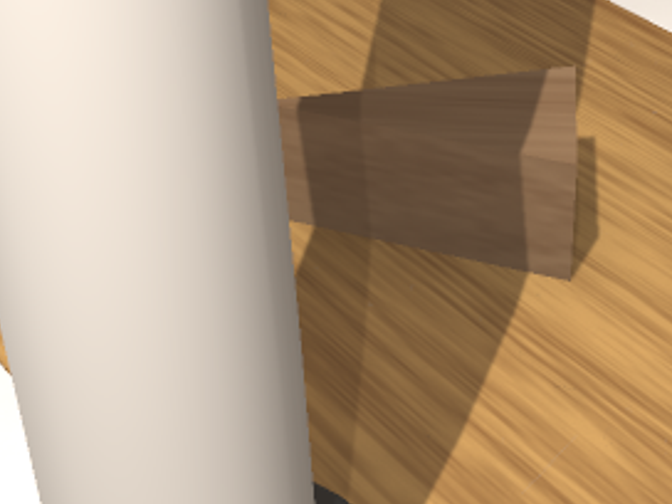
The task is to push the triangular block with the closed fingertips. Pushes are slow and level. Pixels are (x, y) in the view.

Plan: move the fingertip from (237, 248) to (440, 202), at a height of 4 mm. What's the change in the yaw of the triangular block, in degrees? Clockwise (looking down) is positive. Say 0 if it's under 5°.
36
